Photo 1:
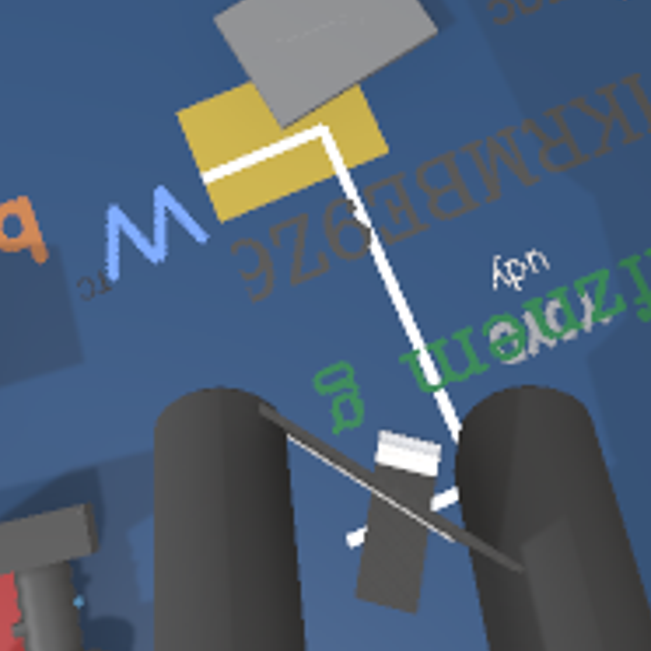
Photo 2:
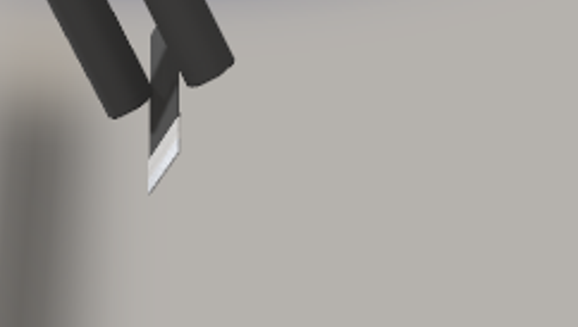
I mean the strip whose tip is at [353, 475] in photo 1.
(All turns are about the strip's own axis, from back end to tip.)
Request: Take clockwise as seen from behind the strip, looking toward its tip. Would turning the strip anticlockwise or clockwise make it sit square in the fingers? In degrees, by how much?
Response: 31° anticlockwise
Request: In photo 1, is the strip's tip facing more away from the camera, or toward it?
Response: Away
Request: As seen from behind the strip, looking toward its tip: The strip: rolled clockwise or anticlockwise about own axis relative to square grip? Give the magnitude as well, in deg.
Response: 31° clockwise
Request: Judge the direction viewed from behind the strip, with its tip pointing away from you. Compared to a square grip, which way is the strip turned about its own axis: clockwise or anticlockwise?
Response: Clockwise
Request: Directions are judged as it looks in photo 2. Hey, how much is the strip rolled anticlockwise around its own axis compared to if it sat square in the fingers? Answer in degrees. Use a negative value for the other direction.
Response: 31
